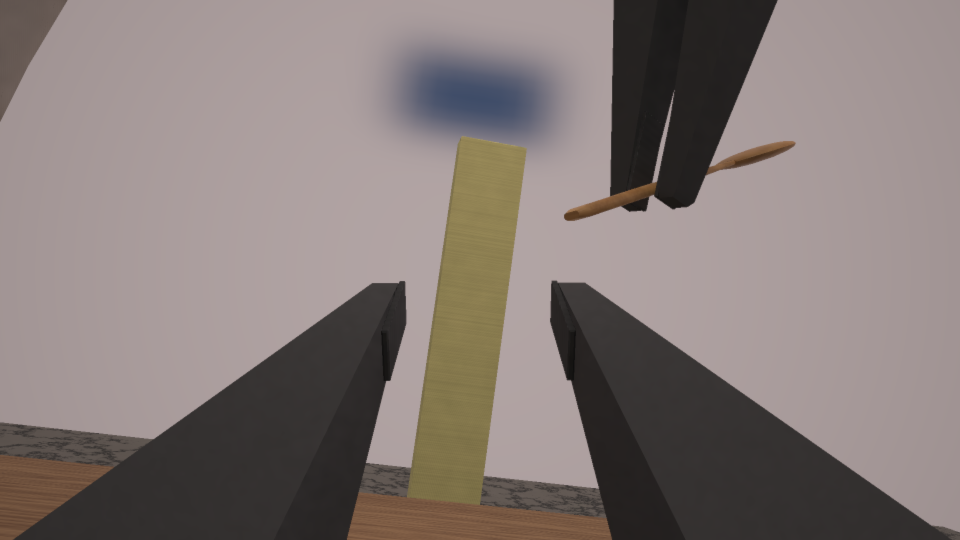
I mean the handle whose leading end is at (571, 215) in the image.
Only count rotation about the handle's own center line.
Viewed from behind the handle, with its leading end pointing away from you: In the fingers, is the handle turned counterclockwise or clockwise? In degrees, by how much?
Clockwise, 8.4°
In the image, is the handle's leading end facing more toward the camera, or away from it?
Toward
